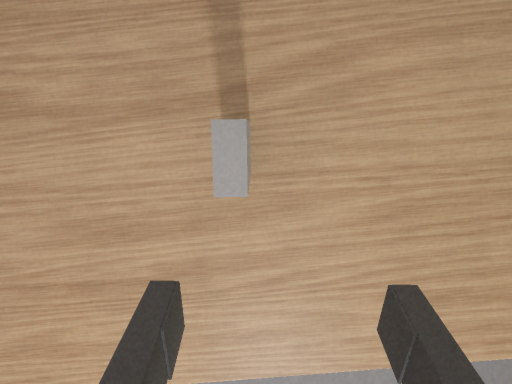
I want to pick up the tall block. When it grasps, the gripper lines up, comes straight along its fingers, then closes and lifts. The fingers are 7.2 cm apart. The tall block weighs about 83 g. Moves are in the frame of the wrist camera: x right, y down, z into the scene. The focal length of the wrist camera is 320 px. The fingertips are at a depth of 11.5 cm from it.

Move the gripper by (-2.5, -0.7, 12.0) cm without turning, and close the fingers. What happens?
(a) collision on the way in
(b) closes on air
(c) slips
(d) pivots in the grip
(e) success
b

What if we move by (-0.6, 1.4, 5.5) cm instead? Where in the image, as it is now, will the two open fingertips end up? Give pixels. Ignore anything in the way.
(195, 294) and (331, 297)

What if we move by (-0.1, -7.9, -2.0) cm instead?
(165, 63) and (405, 66)

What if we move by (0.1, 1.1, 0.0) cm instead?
(183, 336) and (383, 339)

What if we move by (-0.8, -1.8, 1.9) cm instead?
(172, 245) and (344, 248)

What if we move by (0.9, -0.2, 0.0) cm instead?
(207, 298) and (406, 301)

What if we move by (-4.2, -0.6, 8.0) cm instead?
(144, 249) and (262, 251)

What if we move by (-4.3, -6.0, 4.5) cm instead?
(117, 153) and (260, 156)
